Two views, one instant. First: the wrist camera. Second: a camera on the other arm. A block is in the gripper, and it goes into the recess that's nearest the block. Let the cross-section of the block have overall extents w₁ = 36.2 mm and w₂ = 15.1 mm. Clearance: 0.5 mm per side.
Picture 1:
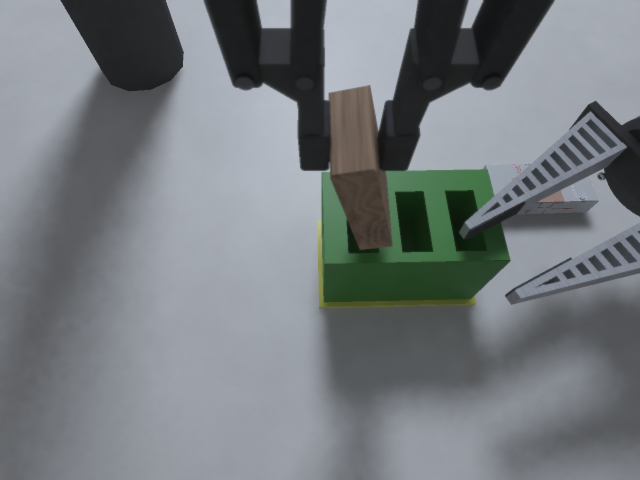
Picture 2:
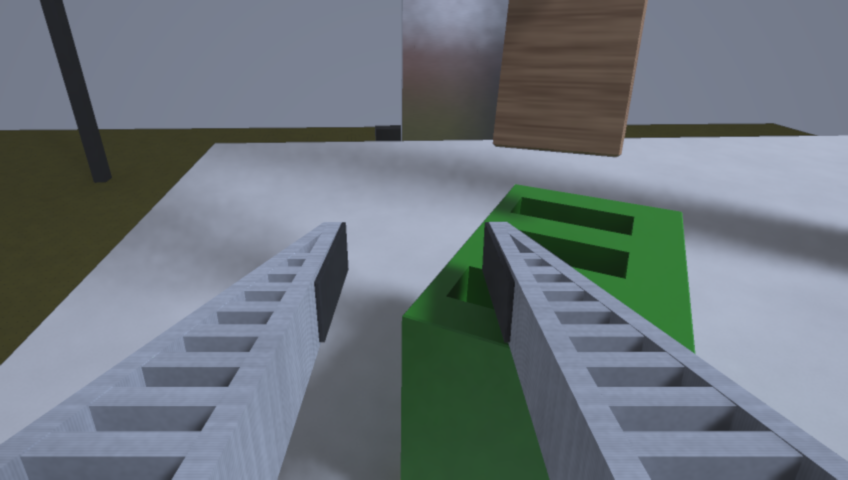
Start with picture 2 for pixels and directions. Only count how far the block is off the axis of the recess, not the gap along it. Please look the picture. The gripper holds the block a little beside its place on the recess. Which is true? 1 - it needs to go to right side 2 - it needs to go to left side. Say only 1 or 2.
1

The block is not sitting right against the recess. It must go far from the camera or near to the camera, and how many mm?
Far from the camera, by 2.8 mm.

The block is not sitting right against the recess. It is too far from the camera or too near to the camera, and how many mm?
Too near to the camera, by 2.8 mm.

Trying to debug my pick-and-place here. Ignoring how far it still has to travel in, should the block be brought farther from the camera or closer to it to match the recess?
Farther

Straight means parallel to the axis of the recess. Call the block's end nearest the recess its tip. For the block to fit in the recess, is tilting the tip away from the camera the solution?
Yes
